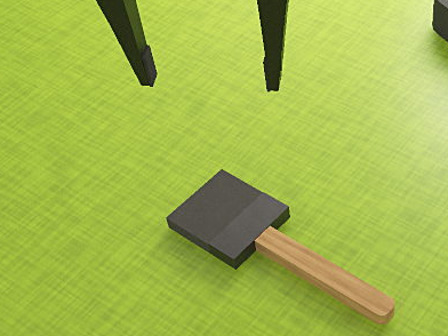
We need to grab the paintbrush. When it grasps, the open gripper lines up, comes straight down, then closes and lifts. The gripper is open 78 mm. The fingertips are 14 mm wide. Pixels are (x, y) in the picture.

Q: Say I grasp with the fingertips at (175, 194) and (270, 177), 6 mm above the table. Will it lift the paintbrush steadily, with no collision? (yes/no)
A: no
